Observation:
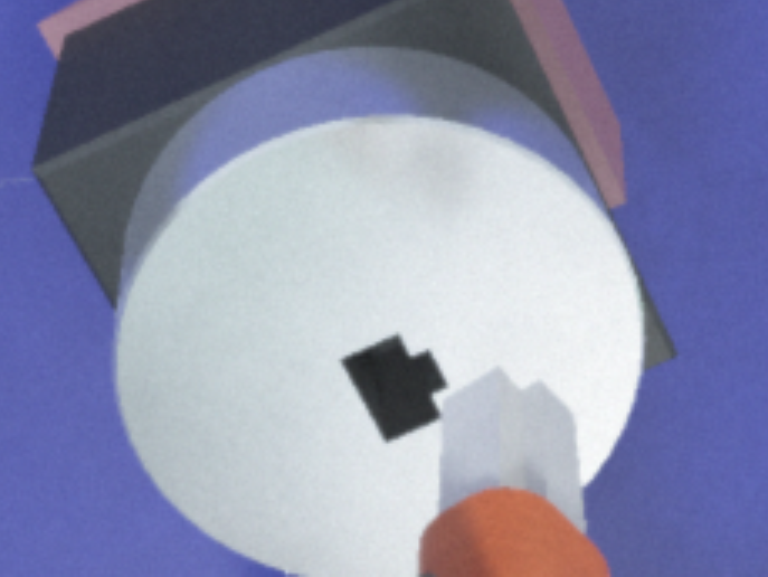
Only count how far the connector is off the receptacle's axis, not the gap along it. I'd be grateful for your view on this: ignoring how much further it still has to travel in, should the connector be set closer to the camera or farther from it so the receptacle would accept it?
farther
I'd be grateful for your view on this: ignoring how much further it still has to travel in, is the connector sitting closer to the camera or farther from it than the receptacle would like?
closer
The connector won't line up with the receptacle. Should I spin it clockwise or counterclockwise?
Spin it 16.0° clockwise.
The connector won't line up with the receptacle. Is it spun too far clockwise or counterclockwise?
It's spun 16.0° too far counterclockwise.
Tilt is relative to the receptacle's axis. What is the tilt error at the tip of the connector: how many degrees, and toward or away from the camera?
2.5° toward the camera
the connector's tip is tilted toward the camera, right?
yes
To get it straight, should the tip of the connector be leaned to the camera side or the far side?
Lean it 2.5° to the far side.
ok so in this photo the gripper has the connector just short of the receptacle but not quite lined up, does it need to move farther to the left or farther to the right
farther to the left
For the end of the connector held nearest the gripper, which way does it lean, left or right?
left
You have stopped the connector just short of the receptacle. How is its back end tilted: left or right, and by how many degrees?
Left, 10.7°
